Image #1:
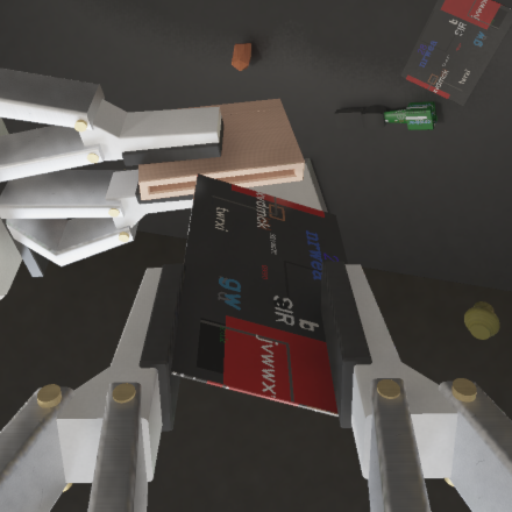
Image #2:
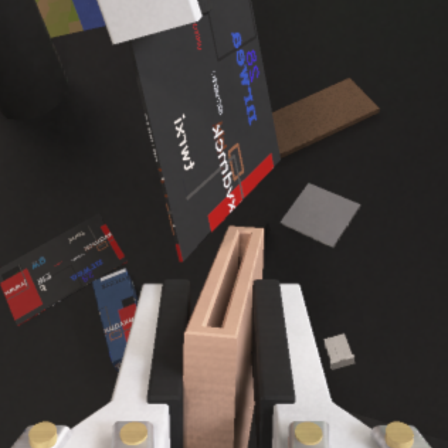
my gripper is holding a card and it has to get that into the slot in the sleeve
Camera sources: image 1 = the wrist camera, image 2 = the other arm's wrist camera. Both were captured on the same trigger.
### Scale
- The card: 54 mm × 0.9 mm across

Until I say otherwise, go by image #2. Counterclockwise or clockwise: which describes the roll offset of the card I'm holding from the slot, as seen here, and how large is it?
Clockwise, 21°.

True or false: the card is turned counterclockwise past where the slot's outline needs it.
False

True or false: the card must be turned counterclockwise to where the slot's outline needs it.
True

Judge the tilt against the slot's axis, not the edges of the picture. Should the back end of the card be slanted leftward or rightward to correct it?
It should be slanted rightward.

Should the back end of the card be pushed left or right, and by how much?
Right, 12°

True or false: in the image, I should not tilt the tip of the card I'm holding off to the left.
False

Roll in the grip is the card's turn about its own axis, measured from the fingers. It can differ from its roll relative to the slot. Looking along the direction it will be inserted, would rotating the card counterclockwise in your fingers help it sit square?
Yes

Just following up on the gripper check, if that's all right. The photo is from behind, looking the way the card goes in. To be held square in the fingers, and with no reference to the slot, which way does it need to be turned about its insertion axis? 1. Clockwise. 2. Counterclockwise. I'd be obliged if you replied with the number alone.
2

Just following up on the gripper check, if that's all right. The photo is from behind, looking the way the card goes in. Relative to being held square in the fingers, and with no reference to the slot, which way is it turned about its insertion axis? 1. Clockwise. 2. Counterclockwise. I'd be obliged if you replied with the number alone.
1

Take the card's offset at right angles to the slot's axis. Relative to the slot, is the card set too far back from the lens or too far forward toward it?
Too far back from the lens, 15 mm.

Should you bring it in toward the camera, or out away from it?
In toward the camera

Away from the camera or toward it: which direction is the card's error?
Away from the camera.

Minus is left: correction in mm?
-1 mm

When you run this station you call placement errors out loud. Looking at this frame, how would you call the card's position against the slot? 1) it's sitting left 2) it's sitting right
2

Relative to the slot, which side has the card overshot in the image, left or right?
Right

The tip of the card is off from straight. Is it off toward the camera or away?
away

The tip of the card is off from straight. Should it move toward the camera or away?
toward

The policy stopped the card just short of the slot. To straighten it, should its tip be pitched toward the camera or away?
Its tip should be pitched toward the camera.
